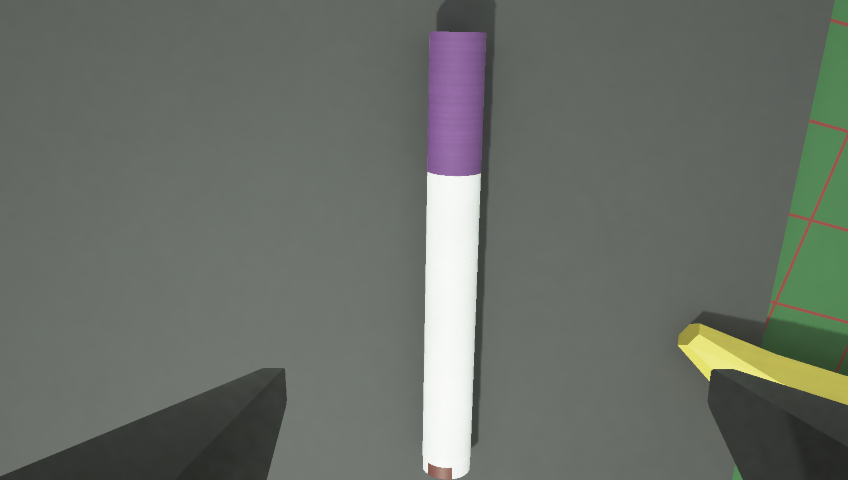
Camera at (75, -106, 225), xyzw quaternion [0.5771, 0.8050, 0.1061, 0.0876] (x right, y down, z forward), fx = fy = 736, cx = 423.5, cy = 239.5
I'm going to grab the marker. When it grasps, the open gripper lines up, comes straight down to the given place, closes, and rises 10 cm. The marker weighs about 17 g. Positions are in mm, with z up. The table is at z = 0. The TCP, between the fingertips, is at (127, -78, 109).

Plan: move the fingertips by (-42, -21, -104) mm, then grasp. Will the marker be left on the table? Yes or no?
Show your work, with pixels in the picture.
Open fingertips: (326, 76) and (576, 75)
Their height above the table: 5 mm
Way in: clear.
The fingers overlap it by 11 mm from their tips.
Width at the pads: 15 mm
Once gripped, the pads press on it head-on.
Weight: about 17 g
Center of mass: (451, 265), 57 mm horizontally from the middle of where it's gripped
The pads can hold that.
Answer: No

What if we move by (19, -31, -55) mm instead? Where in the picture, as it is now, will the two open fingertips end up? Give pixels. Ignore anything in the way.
(188, 310) and (482, 310)

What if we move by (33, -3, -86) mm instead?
(304, 343) and (550, 344)
